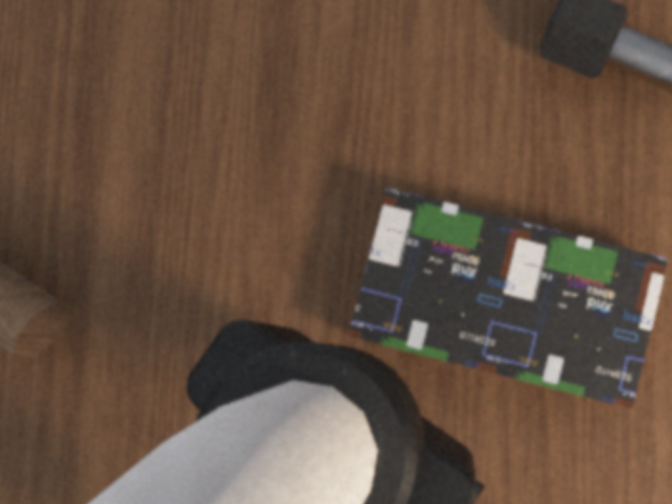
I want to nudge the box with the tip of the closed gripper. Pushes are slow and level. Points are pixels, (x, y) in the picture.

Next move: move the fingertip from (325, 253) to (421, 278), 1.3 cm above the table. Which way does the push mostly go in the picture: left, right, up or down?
right

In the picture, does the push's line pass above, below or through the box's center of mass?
Through it

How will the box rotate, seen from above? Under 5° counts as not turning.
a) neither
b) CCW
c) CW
a
